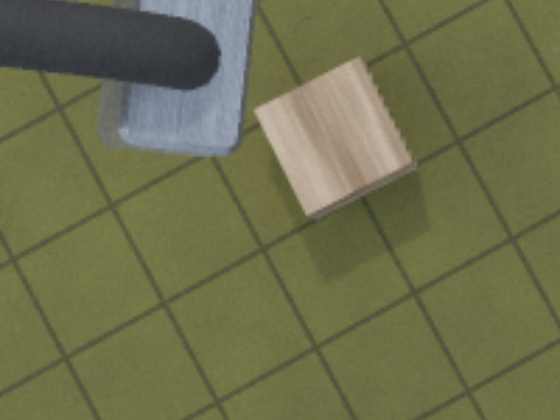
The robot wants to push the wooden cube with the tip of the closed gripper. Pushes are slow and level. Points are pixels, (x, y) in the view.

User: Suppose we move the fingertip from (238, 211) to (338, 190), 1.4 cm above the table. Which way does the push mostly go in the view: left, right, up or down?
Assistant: right

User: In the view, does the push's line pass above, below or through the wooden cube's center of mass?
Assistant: Below it

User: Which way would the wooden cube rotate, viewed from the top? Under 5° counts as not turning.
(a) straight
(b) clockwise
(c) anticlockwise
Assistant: c
